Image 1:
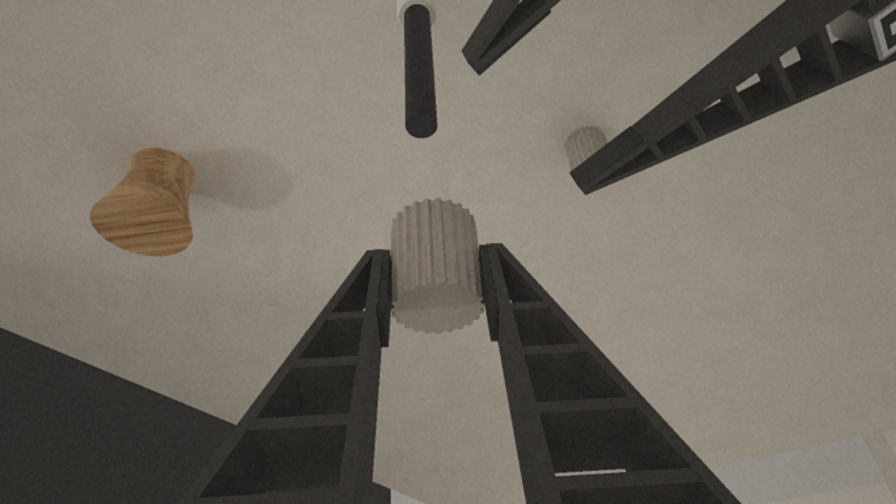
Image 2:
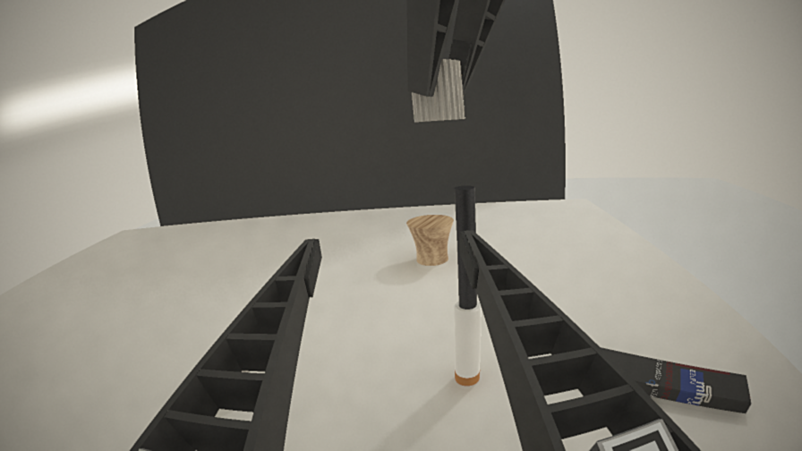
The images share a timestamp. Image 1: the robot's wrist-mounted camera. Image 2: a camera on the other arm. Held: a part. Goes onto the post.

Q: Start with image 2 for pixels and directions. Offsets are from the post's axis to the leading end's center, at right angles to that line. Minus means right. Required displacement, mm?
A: -8.2 mm
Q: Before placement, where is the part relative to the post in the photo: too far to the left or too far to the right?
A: It's too far to the left.
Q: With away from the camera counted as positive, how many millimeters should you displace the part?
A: -2.3 mm
